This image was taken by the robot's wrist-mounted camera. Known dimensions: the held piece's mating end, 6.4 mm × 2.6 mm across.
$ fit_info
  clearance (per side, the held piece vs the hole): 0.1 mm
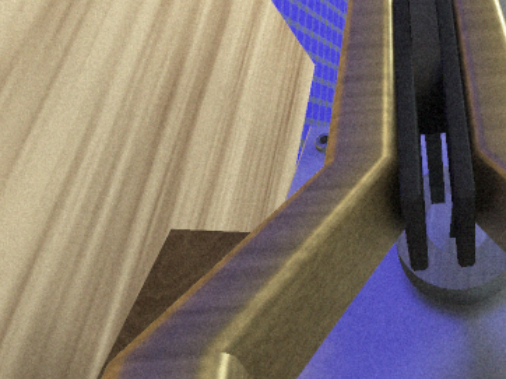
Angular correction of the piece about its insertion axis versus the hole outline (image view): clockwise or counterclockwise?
clockwise
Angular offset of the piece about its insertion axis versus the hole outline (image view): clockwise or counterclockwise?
counterclockwise
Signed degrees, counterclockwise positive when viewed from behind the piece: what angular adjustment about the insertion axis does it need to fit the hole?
-9.6
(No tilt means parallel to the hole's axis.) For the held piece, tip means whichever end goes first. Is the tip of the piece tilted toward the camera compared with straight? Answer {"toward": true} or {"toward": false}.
{"toward": false}
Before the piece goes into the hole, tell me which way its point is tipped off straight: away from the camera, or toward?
Away
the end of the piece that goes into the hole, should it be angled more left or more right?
right
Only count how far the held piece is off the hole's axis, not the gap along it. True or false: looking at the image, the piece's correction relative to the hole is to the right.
True
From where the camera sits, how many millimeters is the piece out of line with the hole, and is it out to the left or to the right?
2.9 mm, to the left
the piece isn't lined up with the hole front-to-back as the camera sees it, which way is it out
back, away from the camera
